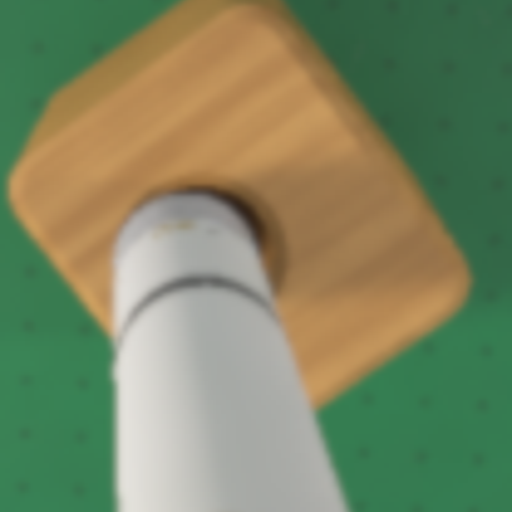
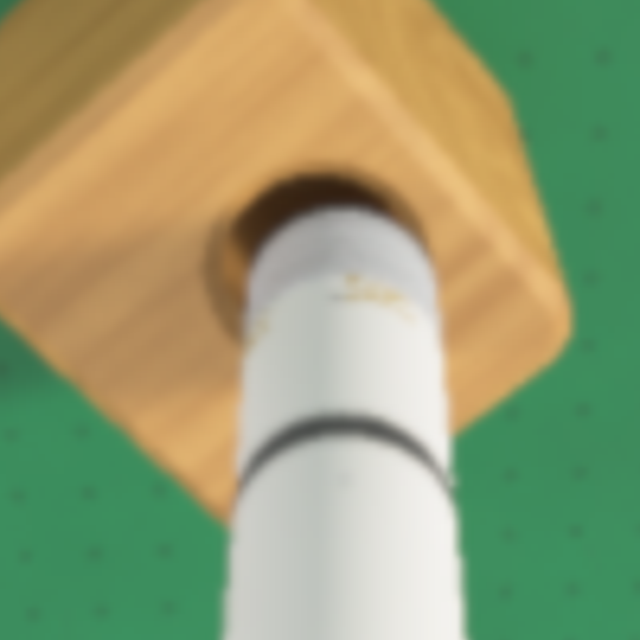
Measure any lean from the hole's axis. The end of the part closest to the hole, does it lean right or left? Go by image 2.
It leans right.
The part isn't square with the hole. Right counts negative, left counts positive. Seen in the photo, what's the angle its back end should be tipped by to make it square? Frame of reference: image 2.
-3°
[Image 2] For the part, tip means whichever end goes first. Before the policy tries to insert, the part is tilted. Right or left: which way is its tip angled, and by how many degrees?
Right, 3 degrees
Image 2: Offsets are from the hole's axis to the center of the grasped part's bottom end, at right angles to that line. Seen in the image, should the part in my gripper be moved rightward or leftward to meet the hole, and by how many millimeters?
Leftward, 2.2 mm
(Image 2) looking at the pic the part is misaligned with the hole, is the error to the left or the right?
to the right
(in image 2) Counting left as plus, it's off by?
-2.2 mm
